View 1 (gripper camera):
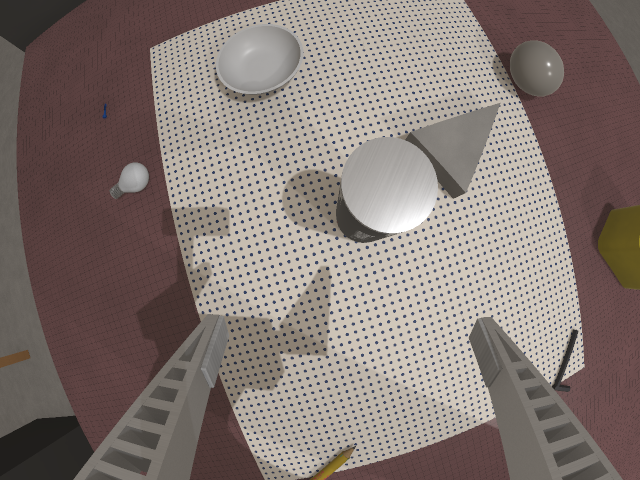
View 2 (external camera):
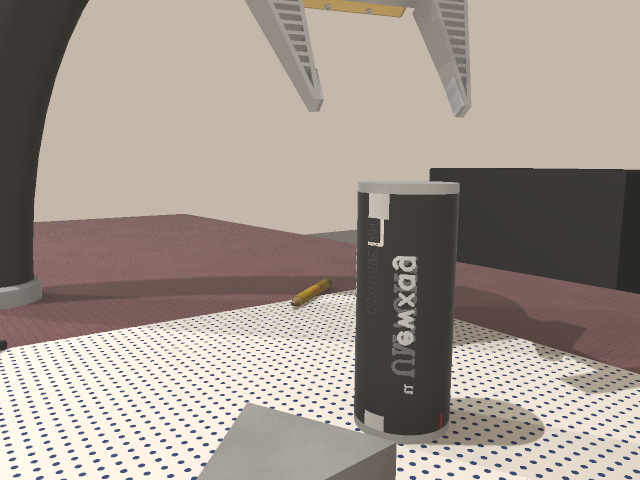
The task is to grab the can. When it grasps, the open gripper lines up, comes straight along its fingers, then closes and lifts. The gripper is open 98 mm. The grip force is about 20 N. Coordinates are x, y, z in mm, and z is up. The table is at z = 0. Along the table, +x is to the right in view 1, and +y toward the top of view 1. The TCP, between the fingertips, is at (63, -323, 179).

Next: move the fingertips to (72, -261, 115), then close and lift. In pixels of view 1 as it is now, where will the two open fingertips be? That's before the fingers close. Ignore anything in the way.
(275, 196) and (440, 201)

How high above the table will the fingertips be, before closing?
115 mm

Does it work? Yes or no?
Yes

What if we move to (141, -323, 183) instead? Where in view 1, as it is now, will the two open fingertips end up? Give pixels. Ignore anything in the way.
(427, 328) and (603, 311)

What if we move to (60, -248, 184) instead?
(219, 135) and (465, 141)

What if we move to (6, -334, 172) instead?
(121, 334) and (330, 355)

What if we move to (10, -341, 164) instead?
(139, 345) and (340, 364)
